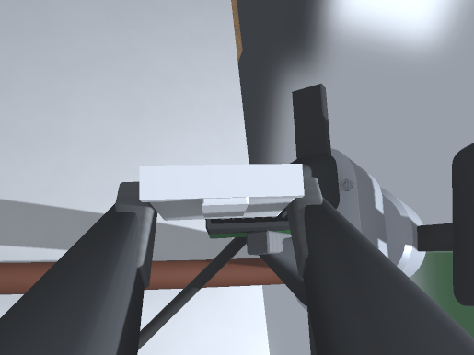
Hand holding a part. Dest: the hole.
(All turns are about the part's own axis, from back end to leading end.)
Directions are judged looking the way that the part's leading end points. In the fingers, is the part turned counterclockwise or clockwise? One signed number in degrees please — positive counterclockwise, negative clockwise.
0.0
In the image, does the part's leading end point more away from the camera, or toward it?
away
